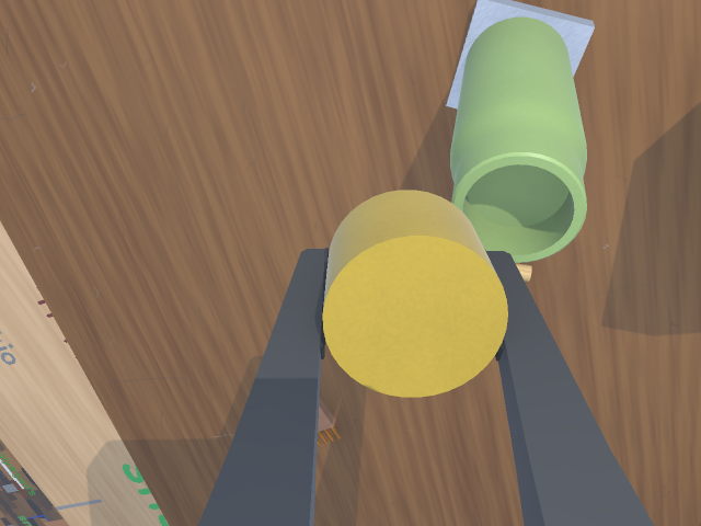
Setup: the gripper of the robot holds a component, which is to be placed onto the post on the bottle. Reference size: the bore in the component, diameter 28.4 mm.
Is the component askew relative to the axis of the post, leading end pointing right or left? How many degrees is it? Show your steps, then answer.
Leading end at (404, 262)
20 mm back along its center line: (412, 309)
If it were straight, that would be at (389, 330)
The difference has a component of 22.1 px right
At about 5.67 px/mm, that's 22.1 / 5.67 = 3.9 mm
Its tail end leans asin(3.9 / 20) = 11° that way, so its leading end points left
Answer: 11° left

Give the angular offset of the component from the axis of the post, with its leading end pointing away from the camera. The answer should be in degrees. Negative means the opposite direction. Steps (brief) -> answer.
If it were straight, the component would be seen about 39° from end-on
It's seen about 25° from end-on
Its tail end leans 39 - 25 = 14° towards the camera, so its leading end points away from the camera
Answer: 14

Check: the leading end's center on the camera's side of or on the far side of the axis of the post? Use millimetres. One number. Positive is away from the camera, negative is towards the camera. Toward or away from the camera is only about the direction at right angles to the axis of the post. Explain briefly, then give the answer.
Leading end at (404, 262), post at (517, 212)
Gap along the axis ≈ 11.2 mm
Pushed straight on, it lands at (411, 231)
Its miss has a component of 28.9 px away from the camera
Scale that way ≈ 3.94 px/mm
Offset = 28.9 / 3.94 = 7.3 mm
Answer: 7.3
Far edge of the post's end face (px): (508, 261)
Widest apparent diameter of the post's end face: 131 px
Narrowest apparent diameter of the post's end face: 106 px
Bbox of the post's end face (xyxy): [453, 156, 584, 262]
